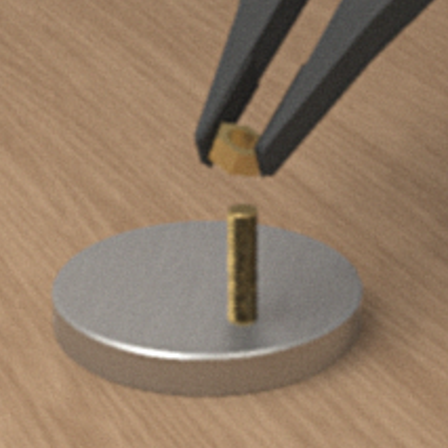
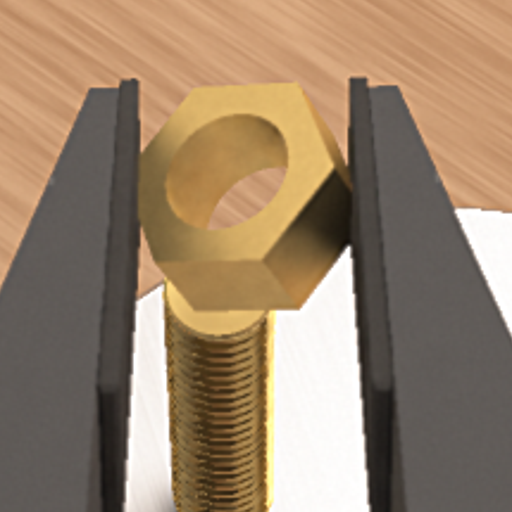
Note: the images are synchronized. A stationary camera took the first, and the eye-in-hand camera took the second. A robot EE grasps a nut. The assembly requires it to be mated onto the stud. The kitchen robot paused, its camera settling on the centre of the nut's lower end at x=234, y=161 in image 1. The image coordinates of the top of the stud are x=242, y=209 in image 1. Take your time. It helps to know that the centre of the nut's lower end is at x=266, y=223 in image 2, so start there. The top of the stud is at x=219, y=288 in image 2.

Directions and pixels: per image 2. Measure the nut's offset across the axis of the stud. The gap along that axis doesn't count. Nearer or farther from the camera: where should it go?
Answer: farther
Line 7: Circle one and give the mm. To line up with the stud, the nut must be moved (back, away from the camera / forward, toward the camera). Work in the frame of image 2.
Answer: Back, away from the camera, 2.7 mm
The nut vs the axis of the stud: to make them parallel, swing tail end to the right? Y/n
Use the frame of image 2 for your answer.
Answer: yes
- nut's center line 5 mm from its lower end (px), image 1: x=239, y=148
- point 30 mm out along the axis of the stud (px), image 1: x=242, y=120
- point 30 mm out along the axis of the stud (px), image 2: x=215, y=89
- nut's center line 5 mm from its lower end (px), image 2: x=243, y=192
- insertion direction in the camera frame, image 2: [0.00, 0.68, 0.73]
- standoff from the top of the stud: 14.7 mm
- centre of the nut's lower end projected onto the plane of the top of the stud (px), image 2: x=266, y=315
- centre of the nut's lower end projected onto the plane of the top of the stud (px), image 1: x=234, y=204
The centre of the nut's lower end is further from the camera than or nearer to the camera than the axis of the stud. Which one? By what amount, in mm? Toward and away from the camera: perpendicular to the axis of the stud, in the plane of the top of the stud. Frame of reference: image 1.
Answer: 4.2 mm further
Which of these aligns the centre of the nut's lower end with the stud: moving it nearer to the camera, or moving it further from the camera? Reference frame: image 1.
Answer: nearer
